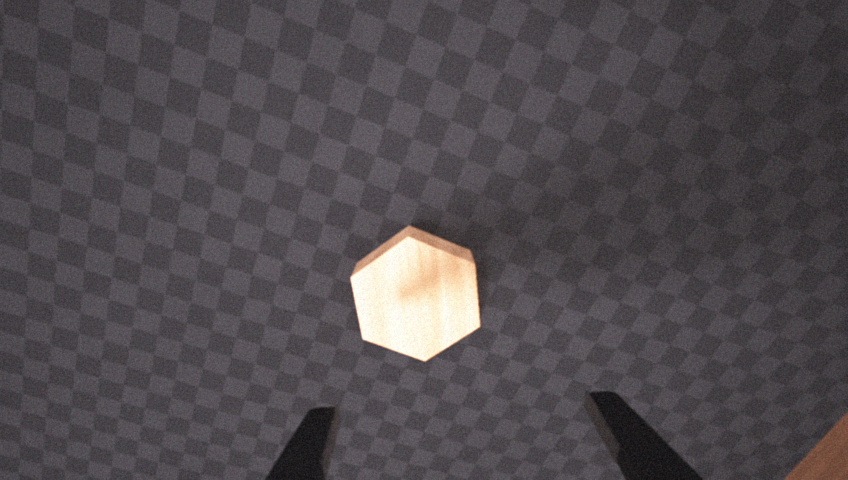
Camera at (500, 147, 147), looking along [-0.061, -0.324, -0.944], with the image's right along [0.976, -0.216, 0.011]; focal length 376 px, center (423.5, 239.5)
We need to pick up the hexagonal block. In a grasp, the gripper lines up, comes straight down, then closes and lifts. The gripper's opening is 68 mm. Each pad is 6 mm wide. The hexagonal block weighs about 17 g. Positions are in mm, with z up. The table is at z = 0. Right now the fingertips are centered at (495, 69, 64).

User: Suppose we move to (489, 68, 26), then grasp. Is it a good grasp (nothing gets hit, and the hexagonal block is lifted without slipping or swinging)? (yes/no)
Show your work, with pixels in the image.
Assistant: Open fingertips: (347, 339) and (528, 329)
Their height above the table: 26 mm
Way in: clear.
Between the pads: nothing. They close 11 mm short of it.
Answer: no
